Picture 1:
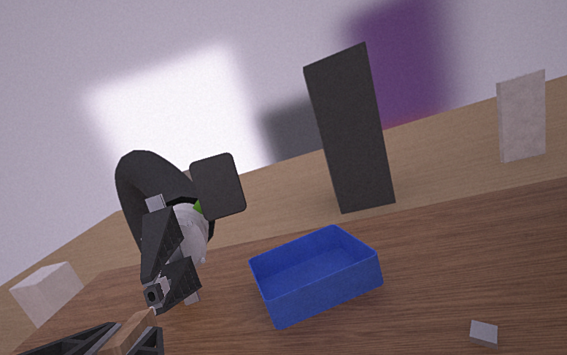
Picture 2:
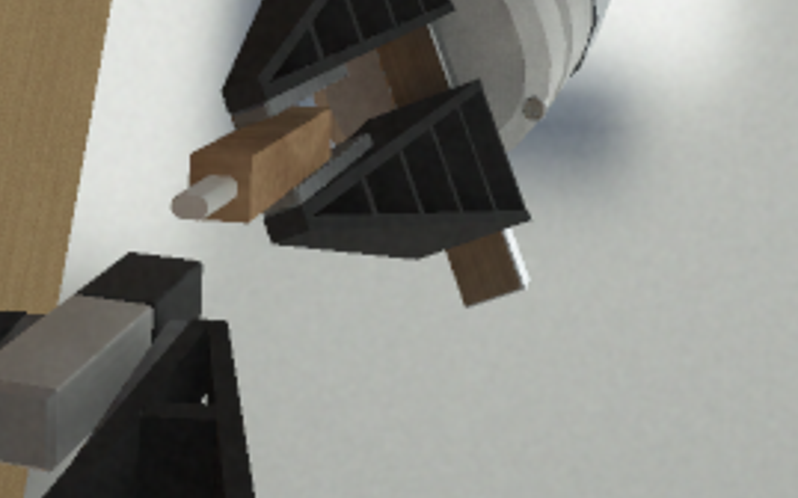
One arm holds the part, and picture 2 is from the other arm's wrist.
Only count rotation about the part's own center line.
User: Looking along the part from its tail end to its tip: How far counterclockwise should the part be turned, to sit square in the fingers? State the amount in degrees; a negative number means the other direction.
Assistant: -22
